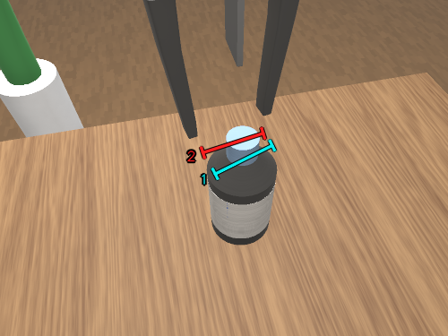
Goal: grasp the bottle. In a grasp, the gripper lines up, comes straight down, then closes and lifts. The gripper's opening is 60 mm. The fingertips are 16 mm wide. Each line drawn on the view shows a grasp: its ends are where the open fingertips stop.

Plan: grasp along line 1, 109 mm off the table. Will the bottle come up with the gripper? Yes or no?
Yes
